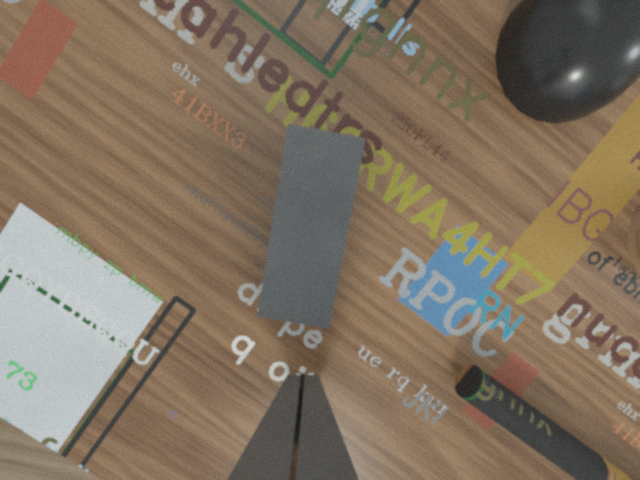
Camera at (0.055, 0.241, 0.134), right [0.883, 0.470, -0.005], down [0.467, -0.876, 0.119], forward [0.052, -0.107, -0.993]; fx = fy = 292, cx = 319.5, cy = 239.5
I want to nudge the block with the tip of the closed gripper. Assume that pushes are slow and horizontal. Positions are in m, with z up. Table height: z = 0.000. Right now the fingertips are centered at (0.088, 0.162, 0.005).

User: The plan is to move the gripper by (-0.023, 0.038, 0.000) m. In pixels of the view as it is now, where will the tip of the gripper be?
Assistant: (298, 293)

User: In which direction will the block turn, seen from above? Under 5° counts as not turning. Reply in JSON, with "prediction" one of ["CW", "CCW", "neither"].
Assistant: {"prediction": "neither"}

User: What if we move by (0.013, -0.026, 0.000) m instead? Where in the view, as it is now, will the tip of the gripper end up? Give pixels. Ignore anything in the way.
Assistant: (302, 441)
